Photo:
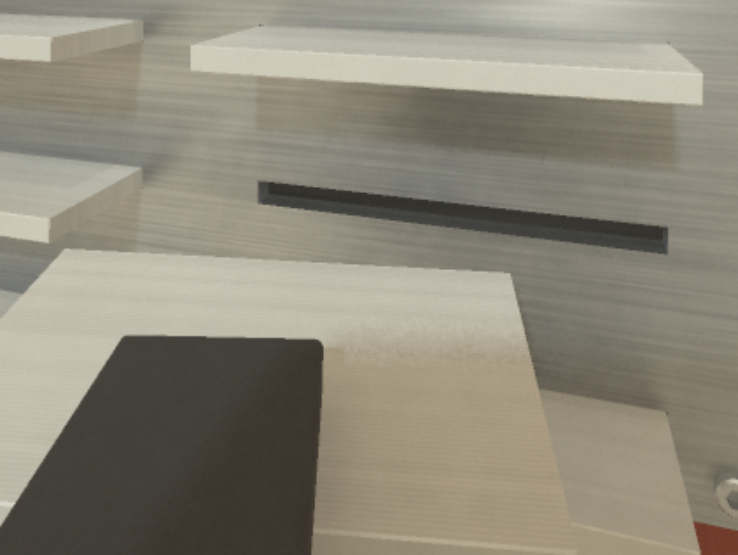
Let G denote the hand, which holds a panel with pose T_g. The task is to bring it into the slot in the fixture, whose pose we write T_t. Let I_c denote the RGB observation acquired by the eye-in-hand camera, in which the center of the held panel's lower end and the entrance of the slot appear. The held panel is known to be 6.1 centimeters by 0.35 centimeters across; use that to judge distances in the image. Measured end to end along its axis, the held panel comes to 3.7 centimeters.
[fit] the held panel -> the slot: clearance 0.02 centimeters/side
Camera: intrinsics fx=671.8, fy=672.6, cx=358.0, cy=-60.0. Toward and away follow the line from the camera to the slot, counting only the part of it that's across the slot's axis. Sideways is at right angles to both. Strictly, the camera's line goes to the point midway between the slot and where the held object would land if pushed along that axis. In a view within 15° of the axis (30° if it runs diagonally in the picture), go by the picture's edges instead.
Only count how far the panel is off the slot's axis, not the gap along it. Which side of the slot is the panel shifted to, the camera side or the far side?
The far side, 13.6 mm.
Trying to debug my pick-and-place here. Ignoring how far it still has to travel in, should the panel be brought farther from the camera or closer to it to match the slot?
Closer
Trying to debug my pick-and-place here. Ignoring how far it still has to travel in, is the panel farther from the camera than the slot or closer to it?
Farther
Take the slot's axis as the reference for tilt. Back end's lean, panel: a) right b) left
a
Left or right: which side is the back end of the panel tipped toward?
Right
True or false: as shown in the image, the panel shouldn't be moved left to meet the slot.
True
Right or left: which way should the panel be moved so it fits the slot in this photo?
right
